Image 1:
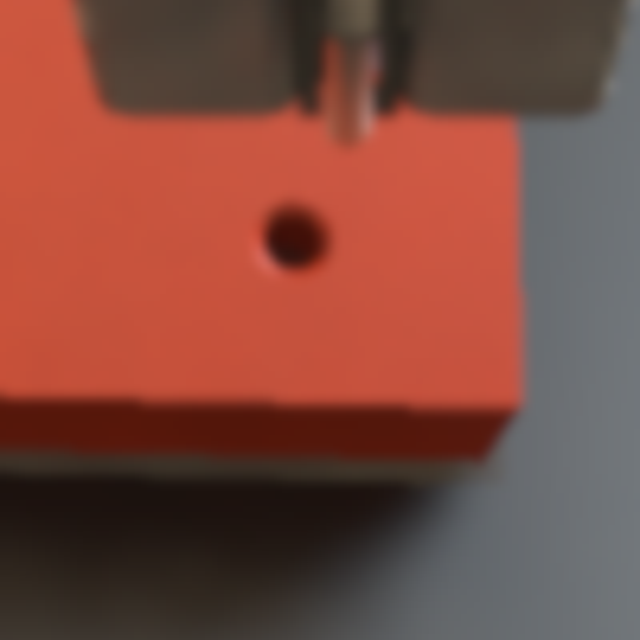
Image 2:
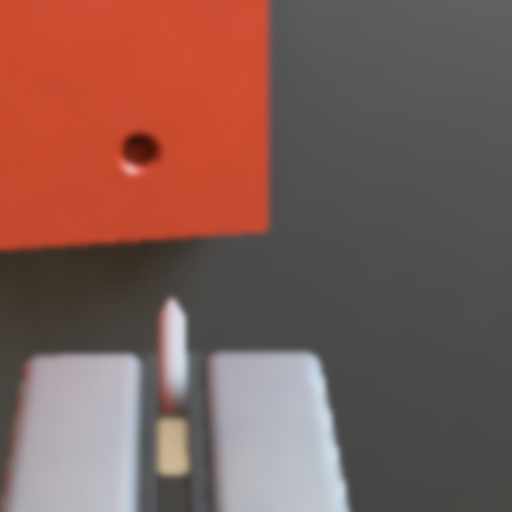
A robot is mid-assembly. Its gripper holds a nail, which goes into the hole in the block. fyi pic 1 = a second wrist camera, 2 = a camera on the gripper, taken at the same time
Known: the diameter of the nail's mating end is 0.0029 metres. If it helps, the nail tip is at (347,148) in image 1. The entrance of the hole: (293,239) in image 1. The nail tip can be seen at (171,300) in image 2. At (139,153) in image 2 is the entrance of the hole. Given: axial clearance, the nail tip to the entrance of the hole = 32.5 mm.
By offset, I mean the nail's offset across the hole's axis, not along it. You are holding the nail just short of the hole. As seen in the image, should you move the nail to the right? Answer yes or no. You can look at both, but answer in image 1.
No
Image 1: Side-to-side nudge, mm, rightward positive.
-2 mm
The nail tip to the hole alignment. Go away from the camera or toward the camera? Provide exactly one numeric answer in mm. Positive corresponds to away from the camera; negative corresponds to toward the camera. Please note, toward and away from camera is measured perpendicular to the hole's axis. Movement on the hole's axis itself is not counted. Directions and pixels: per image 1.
4
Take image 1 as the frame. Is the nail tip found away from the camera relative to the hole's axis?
no
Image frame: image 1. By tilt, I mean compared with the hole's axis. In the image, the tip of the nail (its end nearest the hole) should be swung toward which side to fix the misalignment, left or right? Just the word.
left
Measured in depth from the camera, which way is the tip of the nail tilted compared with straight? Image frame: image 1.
Away from the camera
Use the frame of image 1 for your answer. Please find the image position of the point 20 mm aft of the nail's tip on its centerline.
(349,31)
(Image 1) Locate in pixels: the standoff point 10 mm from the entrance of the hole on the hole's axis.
(304,197)
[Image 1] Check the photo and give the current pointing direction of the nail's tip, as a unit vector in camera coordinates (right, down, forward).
[0.09, 0.24, 0.97]
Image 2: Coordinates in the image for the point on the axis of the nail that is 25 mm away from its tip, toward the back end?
(172,434)
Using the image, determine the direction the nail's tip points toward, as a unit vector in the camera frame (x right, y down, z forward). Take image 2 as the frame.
[-0.02, -0.33, 0.94]
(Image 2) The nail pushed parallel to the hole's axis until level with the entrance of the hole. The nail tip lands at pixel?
(147,182)
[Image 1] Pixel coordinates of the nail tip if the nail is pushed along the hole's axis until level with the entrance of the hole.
(305,293)
